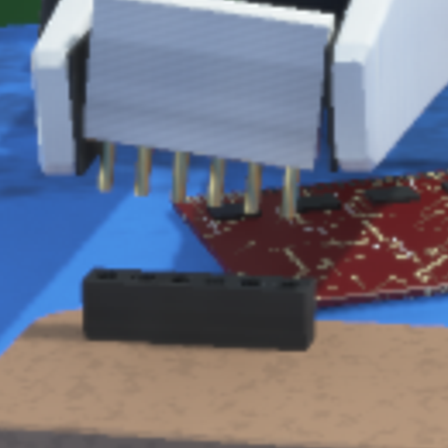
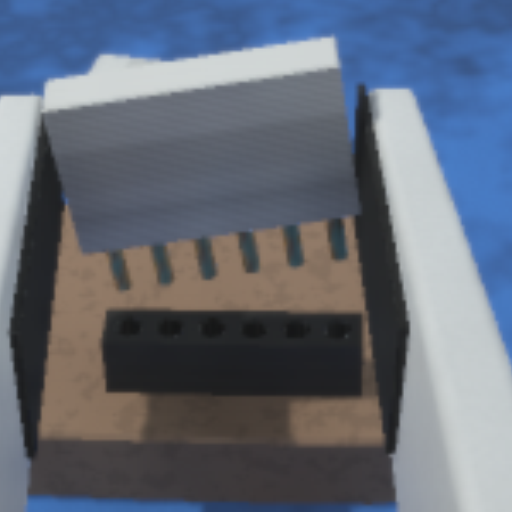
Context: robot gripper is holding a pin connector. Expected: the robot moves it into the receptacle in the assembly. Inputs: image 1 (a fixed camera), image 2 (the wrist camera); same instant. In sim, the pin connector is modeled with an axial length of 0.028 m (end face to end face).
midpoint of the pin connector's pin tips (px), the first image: [196, 202]
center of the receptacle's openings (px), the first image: [197, 279]
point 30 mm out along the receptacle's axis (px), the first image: [189, 64]
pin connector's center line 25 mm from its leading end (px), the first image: [213, 22]
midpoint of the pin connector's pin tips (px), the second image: [231, 271]
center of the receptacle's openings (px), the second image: [232, 327]
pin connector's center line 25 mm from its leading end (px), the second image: [192, 92]
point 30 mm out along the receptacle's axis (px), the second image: [224, 123]
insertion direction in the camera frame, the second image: [0.06, 0.84, 0.55]
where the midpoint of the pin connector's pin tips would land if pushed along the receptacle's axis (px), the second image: [233, 337]
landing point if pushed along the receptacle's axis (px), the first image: [199, 275]

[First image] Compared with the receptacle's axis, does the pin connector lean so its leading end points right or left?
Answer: left

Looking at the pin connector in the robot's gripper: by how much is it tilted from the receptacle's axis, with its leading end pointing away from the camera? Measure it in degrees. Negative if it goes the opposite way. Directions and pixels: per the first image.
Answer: 1

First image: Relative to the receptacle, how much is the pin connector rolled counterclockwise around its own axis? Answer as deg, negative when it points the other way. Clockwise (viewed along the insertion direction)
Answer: 5

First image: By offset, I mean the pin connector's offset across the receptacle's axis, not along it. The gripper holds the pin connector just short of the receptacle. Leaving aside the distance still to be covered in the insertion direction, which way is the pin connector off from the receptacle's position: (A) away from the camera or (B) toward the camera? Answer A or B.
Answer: A

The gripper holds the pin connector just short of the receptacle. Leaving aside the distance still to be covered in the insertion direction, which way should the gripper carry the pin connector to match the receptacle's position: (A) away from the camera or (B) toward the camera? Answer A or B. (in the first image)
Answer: B
